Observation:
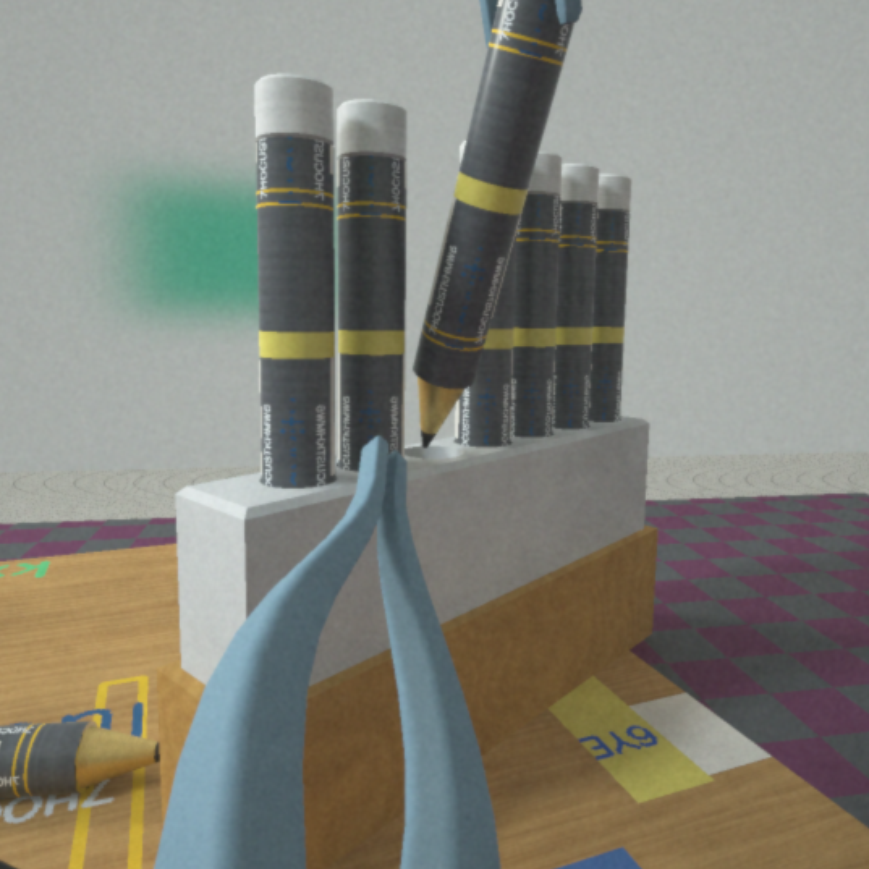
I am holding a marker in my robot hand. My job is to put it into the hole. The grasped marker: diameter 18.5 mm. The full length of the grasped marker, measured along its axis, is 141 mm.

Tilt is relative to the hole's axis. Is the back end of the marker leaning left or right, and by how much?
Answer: Right, 12°

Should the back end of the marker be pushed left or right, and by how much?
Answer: Left, 12°

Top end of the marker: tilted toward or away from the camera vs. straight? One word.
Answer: toward

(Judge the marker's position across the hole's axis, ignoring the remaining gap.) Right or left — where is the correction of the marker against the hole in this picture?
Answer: Right

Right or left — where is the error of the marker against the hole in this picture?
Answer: Left

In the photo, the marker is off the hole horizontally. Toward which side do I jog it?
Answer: The right side
